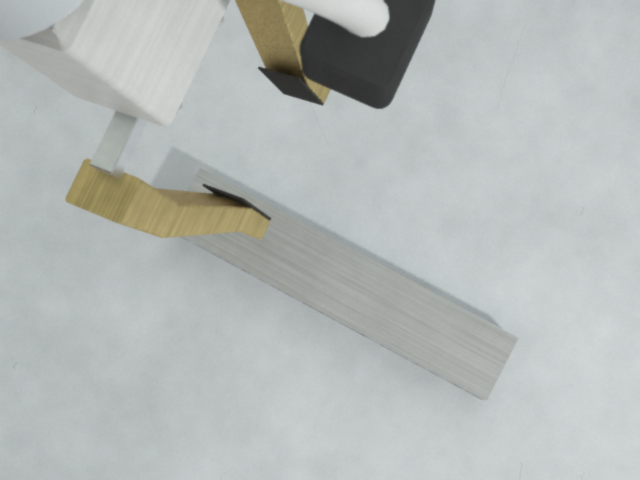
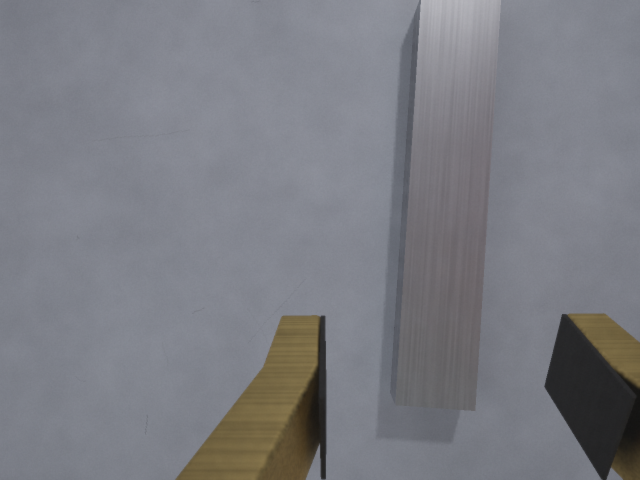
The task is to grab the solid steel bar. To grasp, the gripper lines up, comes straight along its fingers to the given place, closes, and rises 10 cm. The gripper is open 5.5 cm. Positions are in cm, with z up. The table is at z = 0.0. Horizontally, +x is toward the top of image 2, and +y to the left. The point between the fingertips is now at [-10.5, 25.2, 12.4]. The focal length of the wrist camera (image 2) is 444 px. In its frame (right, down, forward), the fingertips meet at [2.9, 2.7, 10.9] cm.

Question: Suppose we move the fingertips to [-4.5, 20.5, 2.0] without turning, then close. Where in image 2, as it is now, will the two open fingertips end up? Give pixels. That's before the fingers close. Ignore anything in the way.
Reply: [425, 175] and [541, 173]

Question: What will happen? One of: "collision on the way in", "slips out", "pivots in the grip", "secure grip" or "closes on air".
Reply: collision on the way in

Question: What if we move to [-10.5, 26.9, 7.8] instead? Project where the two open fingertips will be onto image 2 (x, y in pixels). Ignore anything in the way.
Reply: [277, 320] and [435, 319]

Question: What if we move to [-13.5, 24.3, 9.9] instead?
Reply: [355, 431] and [539, 431]

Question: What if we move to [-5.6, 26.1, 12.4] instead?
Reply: [288, 154] and [513, 150]
